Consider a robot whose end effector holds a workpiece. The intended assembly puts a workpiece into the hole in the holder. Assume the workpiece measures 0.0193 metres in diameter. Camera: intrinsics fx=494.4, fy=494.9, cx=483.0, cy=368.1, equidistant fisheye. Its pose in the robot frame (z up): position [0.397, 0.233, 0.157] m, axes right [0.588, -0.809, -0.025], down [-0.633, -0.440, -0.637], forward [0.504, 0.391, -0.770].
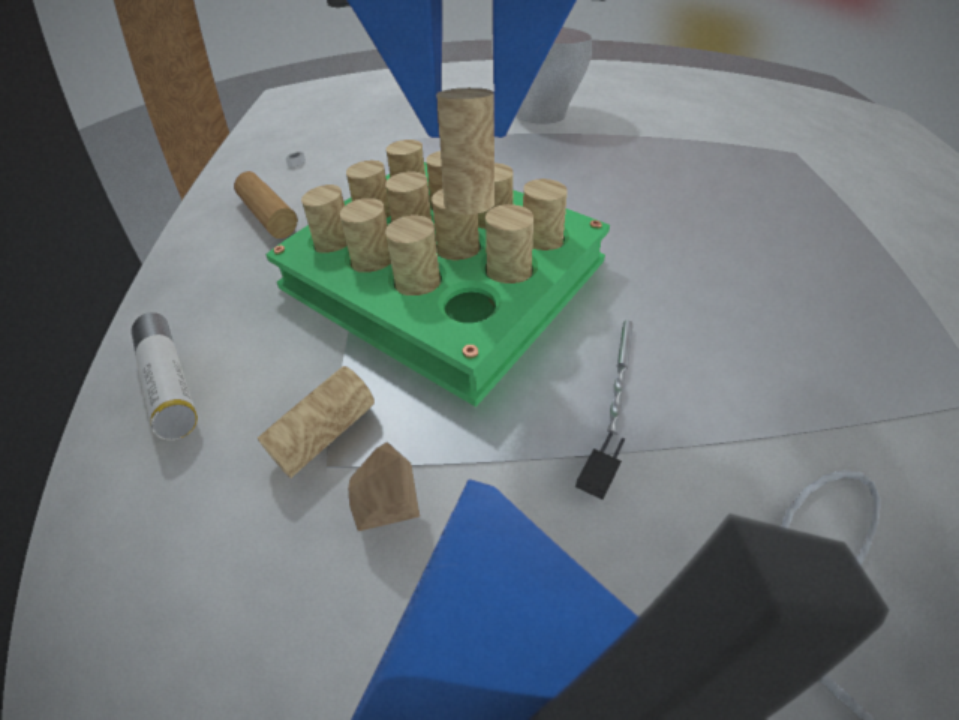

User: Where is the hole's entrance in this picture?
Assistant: (469, 301)
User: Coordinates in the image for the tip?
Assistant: (469, 202)
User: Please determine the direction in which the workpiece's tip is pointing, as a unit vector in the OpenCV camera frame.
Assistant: [0.02, 0.71, 0.70]
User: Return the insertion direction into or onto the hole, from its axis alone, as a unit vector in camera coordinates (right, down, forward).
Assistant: [0.03, 0.64, 0.77]
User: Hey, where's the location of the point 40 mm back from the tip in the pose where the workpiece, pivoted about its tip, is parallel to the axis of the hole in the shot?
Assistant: (464, 104)
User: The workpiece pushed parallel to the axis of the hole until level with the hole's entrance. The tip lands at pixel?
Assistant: (473, 273)
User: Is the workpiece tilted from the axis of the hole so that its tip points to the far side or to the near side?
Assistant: Near side
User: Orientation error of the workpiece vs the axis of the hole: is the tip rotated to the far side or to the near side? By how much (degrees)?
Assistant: Near side, 6 degrees
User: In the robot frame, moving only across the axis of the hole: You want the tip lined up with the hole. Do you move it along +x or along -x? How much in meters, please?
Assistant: -x, 0.0144 m
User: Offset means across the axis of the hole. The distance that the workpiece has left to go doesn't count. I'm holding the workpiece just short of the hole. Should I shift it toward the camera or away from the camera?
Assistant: I should shift it toward the camera.
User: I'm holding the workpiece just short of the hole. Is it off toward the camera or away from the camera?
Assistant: It's off away from the camera.
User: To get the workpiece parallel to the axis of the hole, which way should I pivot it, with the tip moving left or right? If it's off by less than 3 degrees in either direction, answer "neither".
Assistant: neither
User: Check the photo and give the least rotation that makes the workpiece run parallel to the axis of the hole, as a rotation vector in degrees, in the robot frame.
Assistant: [3, -5, 0]
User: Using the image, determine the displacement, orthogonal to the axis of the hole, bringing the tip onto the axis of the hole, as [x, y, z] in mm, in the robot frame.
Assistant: [-14.4, -9.2, 0.0]
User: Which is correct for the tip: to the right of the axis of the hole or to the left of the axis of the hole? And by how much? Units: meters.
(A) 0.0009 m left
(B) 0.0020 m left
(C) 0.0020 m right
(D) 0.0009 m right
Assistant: C
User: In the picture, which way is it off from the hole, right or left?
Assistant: right
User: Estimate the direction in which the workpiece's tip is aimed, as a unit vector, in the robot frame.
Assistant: [-0.09, -0.05, -0.99]
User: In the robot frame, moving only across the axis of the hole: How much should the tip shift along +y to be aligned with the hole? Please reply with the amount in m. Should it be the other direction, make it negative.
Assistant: -0.0092
